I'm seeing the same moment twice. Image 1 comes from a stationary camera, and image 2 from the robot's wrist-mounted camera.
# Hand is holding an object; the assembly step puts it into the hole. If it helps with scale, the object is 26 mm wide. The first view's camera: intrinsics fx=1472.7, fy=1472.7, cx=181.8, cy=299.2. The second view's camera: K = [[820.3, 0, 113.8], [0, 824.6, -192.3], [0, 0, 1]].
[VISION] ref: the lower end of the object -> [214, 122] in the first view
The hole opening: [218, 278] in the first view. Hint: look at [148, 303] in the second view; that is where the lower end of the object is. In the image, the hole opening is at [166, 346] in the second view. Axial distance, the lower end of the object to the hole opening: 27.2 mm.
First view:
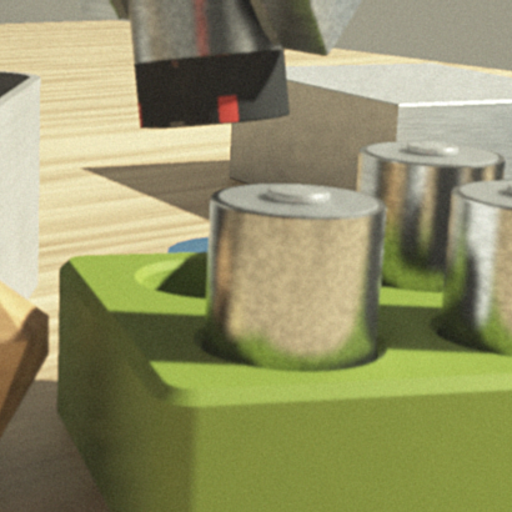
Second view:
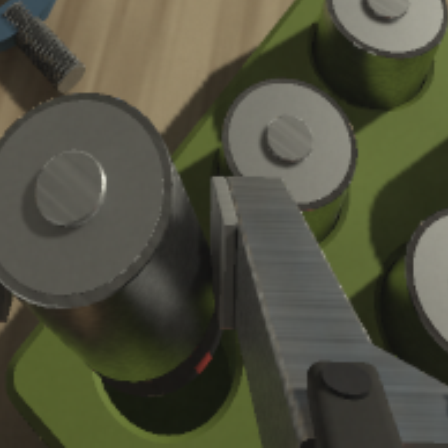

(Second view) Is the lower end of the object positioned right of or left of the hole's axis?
left
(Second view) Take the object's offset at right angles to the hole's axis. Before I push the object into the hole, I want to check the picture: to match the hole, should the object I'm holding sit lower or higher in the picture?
lower
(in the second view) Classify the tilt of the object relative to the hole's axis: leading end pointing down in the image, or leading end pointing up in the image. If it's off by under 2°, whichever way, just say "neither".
neither
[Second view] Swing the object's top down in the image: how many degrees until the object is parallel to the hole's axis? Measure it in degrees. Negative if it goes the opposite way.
1
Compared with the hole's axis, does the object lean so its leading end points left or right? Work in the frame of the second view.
right
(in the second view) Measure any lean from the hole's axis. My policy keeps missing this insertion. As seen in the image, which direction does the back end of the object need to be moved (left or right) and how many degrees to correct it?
Right, 10 degrees
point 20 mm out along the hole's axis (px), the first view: [222, 166]
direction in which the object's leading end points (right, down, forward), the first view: [0.09, 0.98, 0.15]
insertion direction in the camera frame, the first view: [-0.04, 0.96, 0.26]
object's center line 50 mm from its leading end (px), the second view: [71, 189]
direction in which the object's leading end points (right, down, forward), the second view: [0.22, 0.69, 0.69]
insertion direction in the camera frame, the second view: [0.06, 0.70, 0.71]
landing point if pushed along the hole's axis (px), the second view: [152, 341]
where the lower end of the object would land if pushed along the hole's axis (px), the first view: [208, 275]
